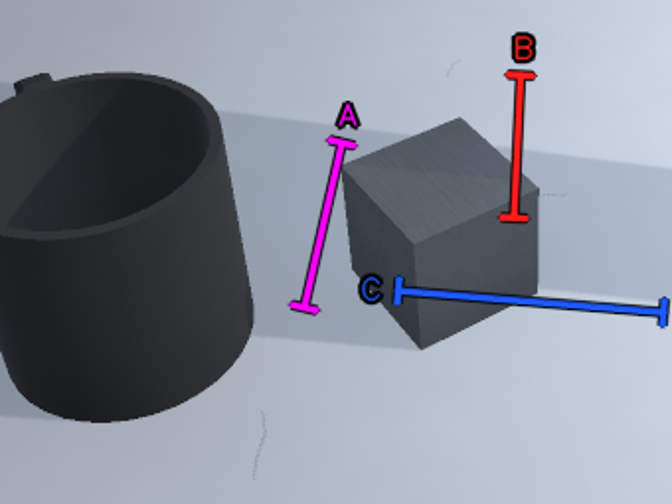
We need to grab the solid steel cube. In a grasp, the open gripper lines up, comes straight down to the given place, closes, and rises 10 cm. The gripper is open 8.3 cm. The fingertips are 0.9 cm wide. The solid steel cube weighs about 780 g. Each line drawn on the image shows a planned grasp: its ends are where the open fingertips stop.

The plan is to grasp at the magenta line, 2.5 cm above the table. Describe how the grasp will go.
The fingers miss it, and close on air.
